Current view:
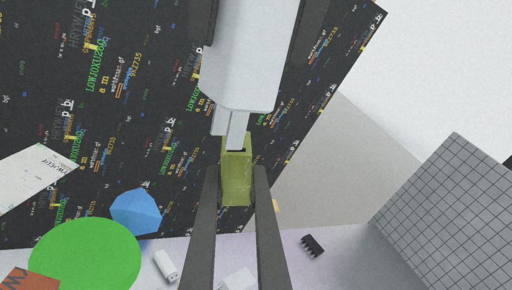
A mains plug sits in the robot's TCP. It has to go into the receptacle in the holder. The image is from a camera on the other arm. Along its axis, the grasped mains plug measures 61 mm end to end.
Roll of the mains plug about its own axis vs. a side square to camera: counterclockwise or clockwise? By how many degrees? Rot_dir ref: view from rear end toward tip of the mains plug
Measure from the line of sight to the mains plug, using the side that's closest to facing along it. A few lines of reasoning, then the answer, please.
Across its tip, its midline runs from (217, 142) to (233, 142)
Square to the camera, that would run from (216, 140) to (233, 143)
So it's rolled about 28° counterclockwise
Answer: 28 degrees counterclockwise
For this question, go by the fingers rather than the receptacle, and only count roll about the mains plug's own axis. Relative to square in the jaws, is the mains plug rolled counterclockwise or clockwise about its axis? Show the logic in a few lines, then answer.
Across its tip, its midline runs from (217, 142) to (233, 142)
Square in the fingers, that would run from (216, 140) to (233, 143)
So it's rolled about 25° counterclockwise
Answer: counterclockwise
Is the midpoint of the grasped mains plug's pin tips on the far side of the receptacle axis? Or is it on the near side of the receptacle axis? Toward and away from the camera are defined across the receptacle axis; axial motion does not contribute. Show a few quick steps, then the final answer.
Tip at (225, 142), receptacle at (236, 142)
Gap along the axis ≈ 12.8 mm
Pushed straight in, it lands at (225, 171)
Its miss has a component of 28.9 px to the near side
Scale that way ≈ 1.34 px/mm
Offset = 28.9 / 1.34 = 21.6 mm
Answer: near side
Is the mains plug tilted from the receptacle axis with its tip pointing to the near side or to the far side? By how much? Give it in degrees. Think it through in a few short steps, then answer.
If it were straight, the mains plug would be seen about 59° from end-on
It's seen about 69° from end-on
Its rear end leans 69 - 59 = 10° to the far side, so its tip points to the near side
Answer: 10 degrees to the near side
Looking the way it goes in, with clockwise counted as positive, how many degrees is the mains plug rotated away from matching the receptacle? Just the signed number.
-25
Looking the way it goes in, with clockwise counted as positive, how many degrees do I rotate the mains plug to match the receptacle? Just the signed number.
+25
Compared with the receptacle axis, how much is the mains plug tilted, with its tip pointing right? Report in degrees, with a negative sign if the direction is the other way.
-11
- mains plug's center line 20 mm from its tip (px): (236, 87)
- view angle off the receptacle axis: 59 degrees
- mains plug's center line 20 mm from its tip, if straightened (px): (224, 88)
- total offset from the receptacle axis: 22.0 mm
